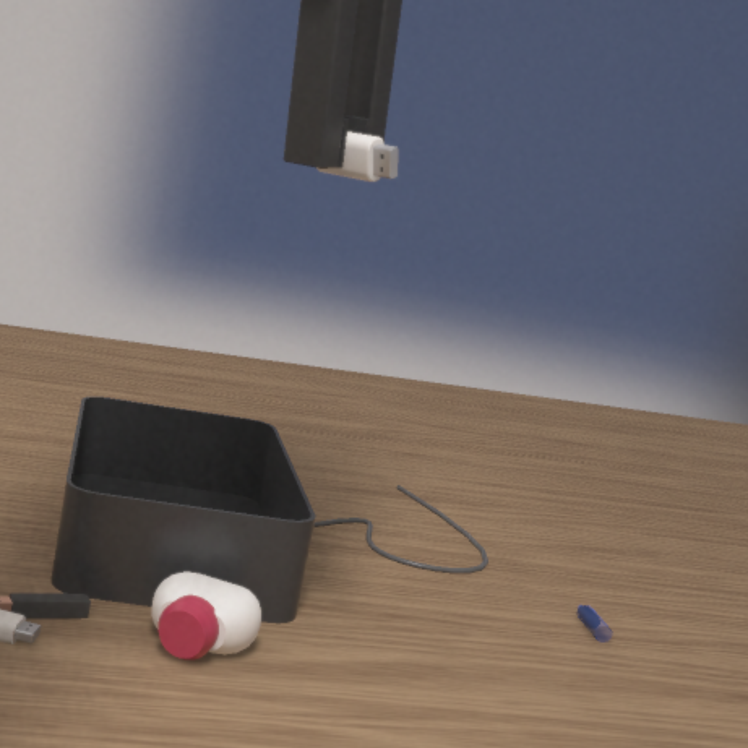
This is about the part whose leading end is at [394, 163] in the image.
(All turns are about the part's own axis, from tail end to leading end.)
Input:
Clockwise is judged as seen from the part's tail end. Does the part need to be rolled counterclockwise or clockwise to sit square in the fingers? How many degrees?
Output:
counterclockwise, 11°
